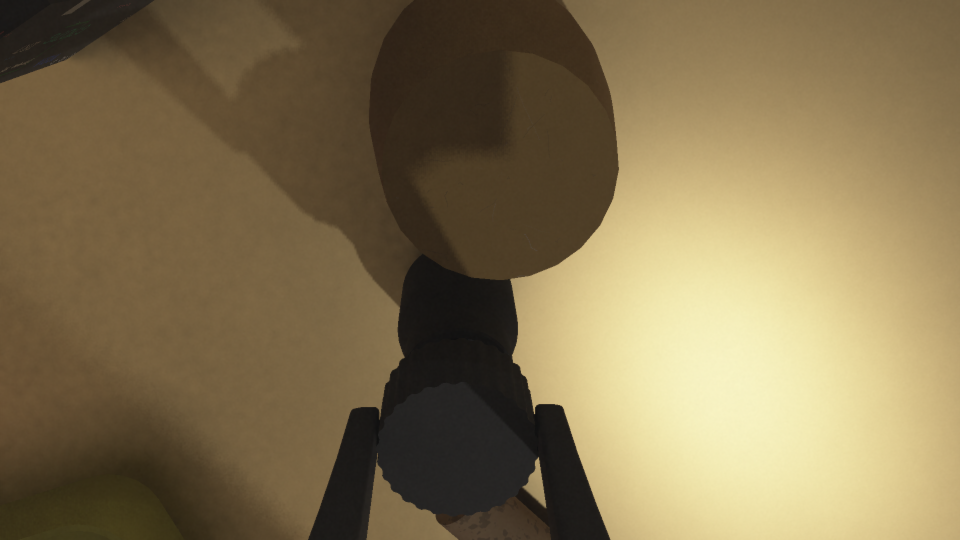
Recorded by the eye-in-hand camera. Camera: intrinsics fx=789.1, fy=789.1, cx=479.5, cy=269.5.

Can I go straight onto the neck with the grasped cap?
Yes. It's lined up and straight, so push it straight on.

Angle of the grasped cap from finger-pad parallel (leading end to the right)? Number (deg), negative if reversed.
0
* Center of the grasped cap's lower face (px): [457, 402]
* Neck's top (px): [458, 378]
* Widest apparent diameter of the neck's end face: 107 px
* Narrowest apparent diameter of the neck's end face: 92 px
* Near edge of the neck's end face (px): [458, 331]
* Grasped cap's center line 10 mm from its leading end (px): [457, 427]
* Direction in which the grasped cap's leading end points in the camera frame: [-0.04, -0.40, 0.91]
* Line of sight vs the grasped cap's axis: 33 deg
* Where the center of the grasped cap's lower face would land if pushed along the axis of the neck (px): [456, 380]
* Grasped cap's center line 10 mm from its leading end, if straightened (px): [457, 427]
